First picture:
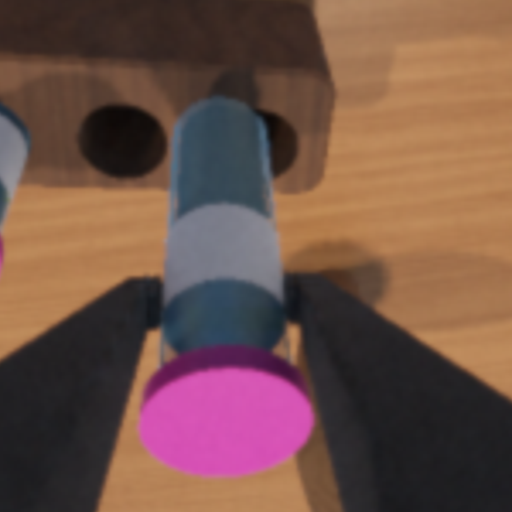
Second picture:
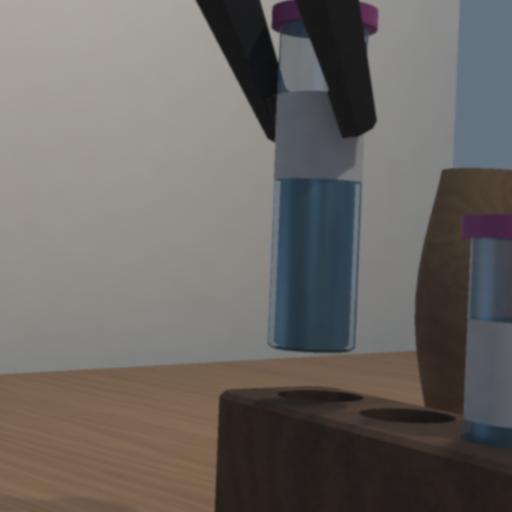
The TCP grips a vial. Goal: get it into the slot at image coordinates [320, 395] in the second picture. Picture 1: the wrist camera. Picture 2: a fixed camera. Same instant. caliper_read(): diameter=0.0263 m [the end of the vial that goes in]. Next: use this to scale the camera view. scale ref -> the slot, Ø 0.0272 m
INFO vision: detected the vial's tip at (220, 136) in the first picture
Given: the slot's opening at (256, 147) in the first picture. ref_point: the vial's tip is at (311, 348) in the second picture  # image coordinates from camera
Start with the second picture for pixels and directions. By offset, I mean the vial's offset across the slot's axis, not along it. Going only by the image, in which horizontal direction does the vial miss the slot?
Leftward
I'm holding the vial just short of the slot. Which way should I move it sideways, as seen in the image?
Right.
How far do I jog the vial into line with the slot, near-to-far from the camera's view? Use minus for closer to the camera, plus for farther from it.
+17 mm
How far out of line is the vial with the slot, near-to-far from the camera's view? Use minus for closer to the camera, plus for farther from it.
-17 mm
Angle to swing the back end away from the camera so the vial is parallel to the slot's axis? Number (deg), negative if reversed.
0
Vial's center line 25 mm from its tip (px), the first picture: (221, 187)
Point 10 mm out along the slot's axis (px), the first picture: (257, 165)
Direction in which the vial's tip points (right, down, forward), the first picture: [-0.10, -0.63, 0.77]
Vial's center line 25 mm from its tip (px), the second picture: (314, 264)
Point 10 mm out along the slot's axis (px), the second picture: (321, 363)
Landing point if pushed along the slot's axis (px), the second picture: (308, 403)
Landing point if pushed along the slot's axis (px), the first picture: (219, 108)
